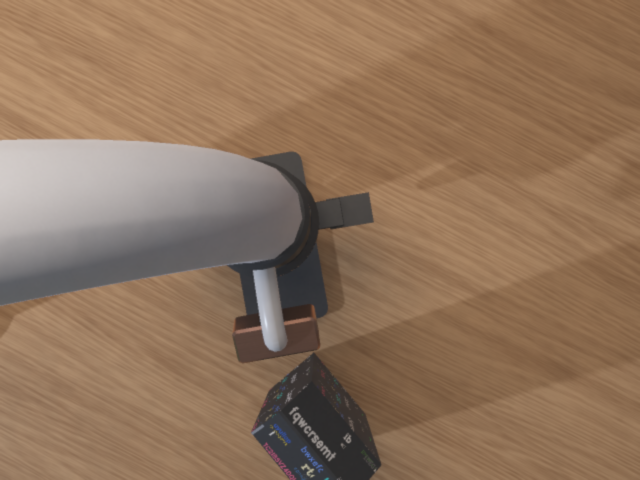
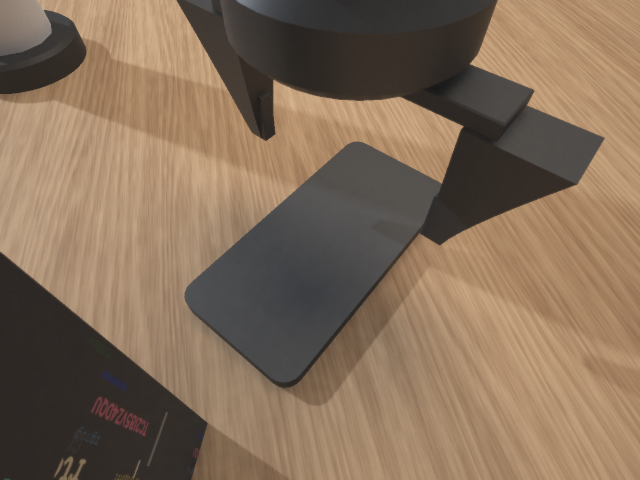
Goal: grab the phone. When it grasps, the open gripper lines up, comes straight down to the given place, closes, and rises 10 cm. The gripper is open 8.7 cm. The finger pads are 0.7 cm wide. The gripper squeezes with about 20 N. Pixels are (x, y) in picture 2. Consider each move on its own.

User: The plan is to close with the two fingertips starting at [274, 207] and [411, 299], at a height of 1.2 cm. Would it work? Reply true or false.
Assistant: false

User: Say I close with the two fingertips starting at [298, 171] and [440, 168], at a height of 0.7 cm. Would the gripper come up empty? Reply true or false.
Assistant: true

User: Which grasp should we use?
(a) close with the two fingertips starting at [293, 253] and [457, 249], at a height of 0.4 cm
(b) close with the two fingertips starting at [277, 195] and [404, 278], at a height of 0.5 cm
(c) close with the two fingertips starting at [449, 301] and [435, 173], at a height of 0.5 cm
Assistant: (b)

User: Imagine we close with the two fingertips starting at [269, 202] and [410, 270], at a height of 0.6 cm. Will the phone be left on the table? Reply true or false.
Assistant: false

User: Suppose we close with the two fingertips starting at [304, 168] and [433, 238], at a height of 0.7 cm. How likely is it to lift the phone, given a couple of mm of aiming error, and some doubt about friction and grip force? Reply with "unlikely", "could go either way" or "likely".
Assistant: could go either way

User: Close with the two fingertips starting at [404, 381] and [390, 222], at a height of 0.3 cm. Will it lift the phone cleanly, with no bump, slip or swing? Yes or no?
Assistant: No

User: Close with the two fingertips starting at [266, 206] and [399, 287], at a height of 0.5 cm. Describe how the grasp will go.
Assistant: It's held firmly, and lifts cleanly.

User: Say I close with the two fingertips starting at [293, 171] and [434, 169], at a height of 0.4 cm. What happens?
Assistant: It slips out as the fingers close.

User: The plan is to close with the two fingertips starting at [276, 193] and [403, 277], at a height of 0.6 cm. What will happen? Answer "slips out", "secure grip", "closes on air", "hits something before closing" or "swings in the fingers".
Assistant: secure grip
